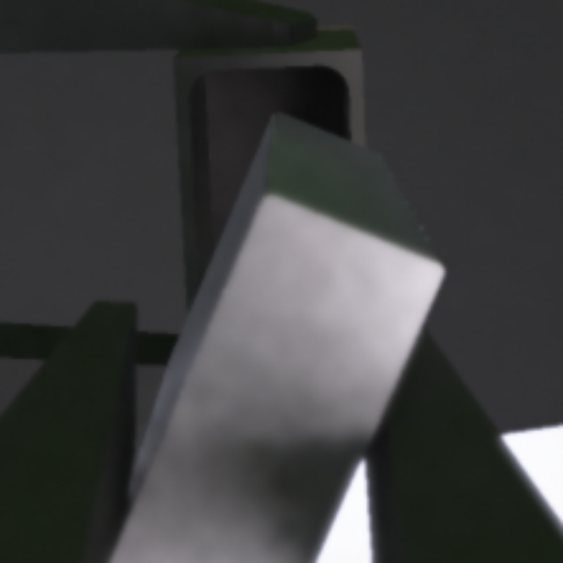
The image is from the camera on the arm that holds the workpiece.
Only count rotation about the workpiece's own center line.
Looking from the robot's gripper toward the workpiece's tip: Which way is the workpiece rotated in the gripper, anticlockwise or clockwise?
Clockwise
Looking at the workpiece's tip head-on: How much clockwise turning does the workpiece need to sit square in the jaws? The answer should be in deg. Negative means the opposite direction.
21
